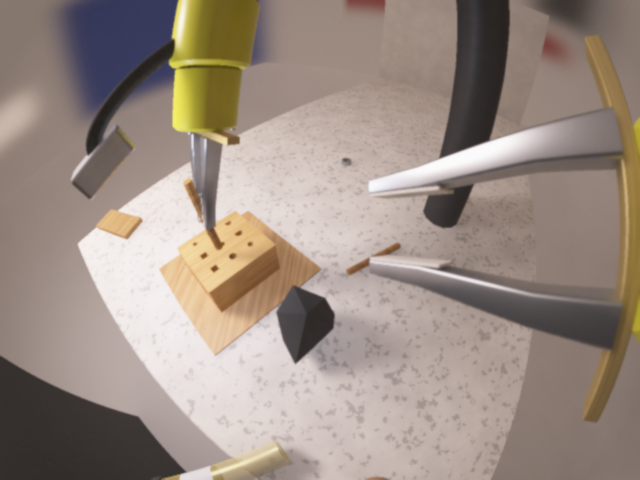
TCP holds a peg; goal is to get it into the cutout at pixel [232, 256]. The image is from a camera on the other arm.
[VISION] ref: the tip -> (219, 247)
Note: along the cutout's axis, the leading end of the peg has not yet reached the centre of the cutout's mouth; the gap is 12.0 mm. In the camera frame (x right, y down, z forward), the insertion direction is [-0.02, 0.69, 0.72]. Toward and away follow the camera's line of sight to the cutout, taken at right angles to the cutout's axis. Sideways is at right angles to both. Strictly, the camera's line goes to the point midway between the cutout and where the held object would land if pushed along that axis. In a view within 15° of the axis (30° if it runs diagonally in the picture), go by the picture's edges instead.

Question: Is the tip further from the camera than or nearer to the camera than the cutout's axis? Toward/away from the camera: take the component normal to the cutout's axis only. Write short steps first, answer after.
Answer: Tip at (219, 247), cutout at (232, 256)
Gap along the axis ≈ 12.0 mm
Pushed straight in, it lands at (222, 254)
Its miss has a component of 5.4 px further from the camera
Scale that way ≈ 0.65 px/mm
Offset = 5.4 / 0.65 = 8.3 mm
Answer: further
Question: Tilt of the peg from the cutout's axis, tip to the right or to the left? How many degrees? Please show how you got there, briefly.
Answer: Tip at (219, 247)
50 mm back along its center line: (202, 213)
If it were straight, that would be at (206, 213)
The difference has a component of 4.2 px to the left
At about 1.0 px/mm, that's 4.2 / 1.0 = 4.2 mm
Its upper end leans asin(4.2 / 50) = 5° that way, so its tip points to the right
Answer: right, 5°
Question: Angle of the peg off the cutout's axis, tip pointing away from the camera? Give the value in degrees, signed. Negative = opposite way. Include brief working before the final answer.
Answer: Tip at (219, 247)
50 mm back along its center line: (202, 213)
If it were straight, that would be at (206, 213)
The difference has a component of 2.3 px further from the camera
At about 0.61 px/mm, that's 2.3 / 0.61 = 3.8 mm
Its upper end leans asin(3.8 / 50) = 4° that way, so its tip points nearer to the camera
Answer: -4
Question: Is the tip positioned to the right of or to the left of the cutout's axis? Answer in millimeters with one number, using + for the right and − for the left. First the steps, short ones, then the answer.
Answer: Tip at (219, 247), cutout at (232, 256)
Gap along the axis ≈ 12.0 mm
Pushed straight in, it lands at (222, 254)
Its miss has a component of 9.3 px to the left
Scale that way ≈ 0.87 px/mm
Offset = 9.3 / 0.87 = 10.7 mm
Answer: -10.7
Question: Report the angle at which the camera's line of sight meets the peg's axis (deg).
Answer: 50°
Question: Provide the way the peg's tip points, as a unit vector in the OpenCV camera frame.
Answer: [0.09, 0.70, 0.71]
